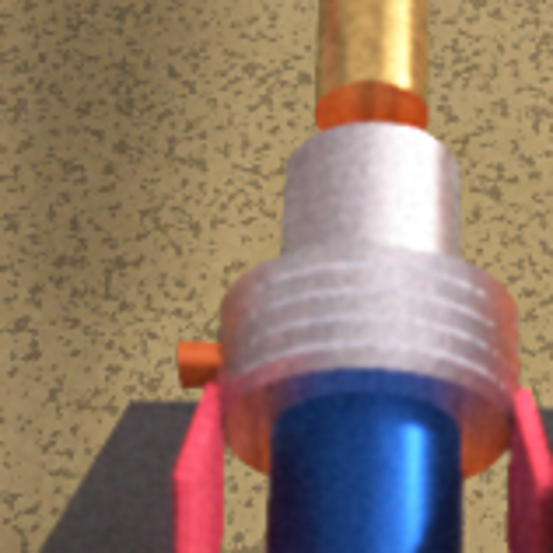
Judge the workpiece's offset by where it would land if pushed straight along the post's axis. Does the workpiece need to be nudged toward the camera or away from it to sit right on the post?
Away from it
